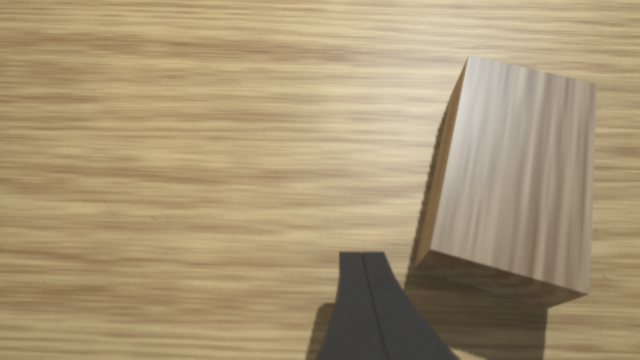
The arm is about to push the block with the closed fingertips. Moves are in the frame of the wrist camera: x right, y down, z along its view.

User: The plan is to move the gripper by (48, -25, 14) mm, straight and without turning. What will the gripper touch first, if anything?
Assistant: The block
